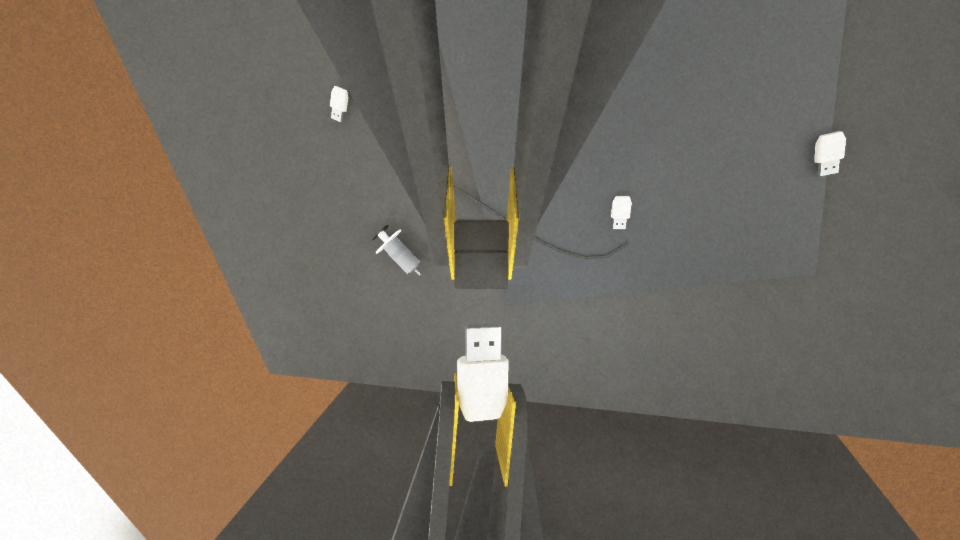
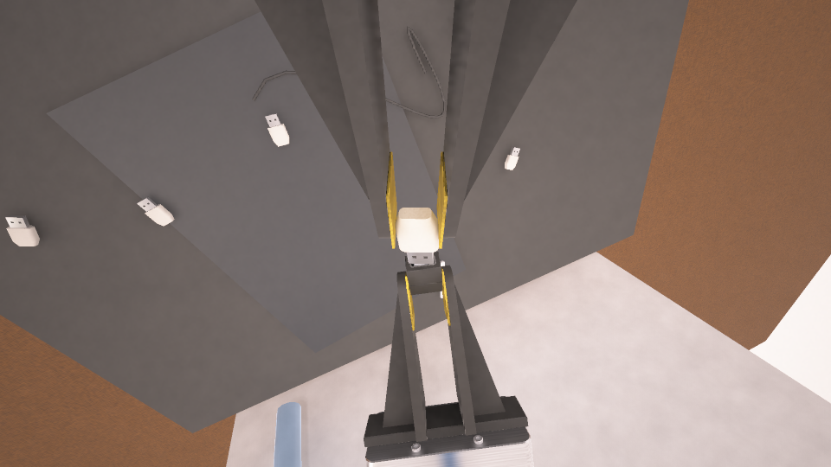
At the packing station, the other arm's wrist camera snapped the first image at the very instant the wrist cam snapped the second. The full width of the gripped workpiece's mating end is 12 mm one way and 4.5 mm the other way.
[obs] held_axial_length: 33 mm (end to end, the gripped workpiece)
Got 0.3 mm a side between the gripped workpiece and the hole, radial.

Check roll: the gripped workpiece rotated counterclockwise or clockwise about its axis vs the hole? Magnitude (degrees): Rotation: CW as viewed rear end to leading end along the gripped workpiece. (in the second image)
Clockwise, 11°
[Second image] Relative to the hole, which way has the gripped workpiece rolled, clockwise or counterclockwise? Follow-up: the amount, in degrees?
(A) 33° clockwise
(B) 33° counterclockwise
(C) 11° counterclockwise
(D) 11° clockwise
D
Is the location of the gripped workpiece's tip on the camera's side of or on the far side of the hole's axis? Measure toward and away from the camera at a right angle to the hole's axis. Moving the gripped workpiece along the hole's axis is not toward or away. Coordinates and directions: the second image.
Camera's side
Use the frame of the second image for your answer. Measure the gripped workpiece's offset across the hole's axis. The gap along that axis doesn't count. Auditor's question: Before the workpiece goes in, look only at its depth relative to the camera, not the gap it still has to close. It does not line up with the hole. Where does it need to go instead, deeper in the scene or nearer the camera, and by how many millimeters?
Deeper in the scene, 9 mm
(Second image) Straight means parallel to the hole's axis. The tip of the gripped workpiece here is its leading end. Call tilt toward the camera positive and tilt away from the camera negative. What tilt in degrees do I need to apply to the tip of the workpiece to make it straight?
+4°
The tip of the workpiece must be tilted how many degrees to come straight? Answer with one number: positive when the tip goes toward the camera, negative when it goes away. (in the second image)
+4°
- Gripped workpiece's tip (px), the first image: (483, 325)
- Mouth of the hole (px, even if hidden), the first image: (481, 285)
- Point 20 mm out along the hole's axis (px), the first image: (481, 336)
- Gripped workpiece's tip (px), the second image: (421, 260)
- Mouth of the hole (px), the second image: (422, 261)
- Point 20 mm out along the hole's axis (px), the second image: (419, 236)
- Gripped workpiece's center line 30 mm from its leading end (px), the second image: (415, 218)
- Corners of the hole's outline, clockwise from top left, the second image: (410, 259), (433, 256), (434, 263), (411, 266)
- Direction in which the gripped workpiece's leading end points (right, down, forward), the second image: [0.09, 0.62, 0.78]
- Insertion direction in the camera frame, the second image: [0.10, 0.68, 0.73]
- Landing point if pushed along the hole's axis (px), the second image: (423, 274)
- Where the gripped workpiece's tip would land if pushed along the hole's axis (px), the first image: (483, 291)
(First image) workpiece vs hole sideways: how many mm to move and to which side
1 mm, left
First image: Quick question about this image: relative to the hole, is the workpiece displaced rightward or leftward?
It's displaced rightward.
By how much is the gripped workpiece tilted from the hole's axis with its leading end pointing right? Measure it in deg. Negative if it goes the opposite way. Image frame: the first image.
0
